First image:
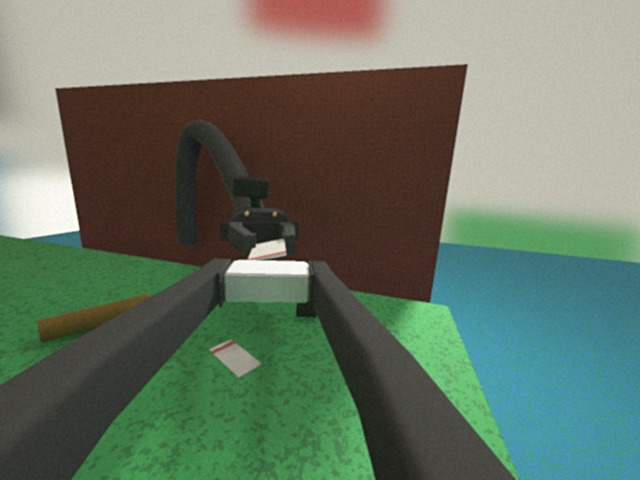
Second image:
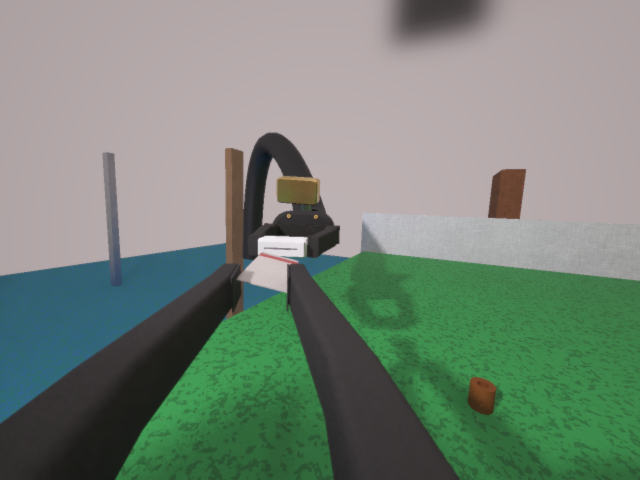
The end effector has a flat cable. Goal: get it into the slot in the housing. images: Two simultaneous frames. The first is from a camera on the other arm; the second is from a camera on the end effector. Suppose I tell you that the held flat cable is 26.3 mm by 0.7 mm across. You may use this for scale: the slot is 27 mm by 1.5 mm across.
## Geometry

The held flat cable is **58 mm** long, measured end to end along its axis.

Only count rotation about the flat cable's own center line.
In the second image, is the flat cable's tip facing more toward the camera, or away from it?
away
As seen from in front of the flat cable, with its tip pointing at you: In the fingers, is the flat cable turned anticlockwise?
yes
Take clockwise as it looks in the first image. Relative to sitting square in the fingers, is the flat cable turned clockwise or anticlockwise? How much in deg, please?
anticlockwise, 12.7°
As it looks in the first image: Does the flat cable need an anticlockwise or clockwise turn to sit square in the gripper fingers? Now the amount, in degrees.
clockwise, 12.7°
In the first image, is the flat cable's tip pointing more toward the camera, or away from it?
toward
